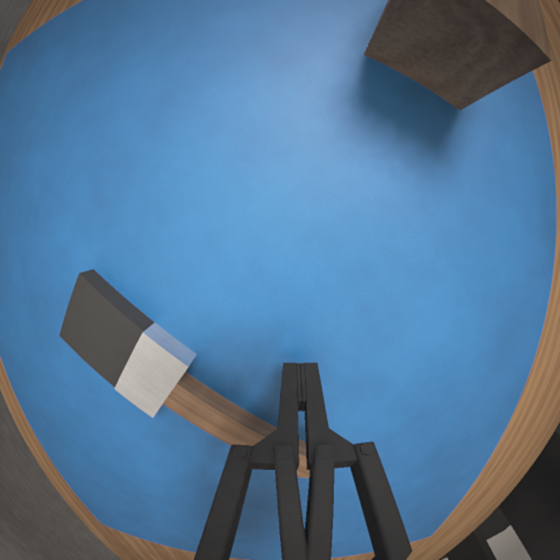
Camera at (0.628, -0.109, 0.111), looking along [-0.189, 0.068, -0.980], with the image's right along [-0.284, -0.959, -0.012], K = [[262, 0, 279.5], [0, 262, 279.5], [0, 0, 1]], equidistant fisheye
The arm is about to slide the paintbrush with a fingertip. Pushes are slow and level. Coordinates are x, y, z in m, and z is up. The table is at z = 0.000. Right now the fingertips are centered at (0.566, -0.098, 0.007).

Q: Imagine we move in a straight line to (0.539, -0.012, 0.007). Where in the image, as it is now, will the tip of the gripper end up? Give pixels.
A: (166, 433)

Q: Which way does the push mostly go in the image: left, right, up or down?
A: left

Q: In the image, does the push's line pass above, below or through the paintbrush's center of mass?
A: Below it

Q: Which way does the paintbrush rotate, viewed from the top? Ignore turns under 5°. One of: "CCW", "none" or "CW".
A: CW

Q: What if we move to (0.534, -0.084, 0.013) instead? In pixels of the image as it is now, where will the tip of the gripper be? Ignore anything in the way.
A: (289, 432)

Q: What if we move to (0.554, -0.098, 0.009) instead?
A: (306, 392)

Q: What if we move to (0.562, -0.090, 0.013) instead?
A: (285, 386)

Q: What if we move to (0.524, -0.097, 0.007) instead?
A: (317, 431)

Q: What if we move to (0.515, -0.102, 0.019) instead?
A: (332, 454)
